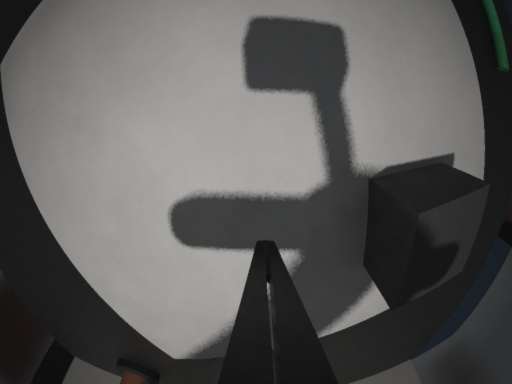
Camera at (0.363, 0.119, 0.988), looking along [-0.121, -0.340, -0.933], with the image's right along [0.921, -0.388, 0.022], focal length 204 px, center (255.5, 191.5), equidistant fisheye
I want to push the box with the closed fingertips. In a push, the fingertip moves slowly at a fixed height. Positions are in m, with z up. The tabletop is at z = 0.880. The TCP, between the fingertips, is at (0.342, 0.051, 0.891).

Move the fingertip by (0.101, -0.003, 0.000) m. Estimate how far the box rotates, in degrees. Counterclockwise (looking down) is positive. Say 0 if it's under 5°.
-32

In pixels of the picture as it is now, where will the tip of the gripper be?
(410, 185)

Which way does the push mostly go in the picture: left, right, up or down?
right

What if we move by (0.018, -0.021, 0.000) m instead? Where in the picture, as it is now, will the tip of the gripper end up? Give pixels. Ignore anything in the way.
(304, 258)
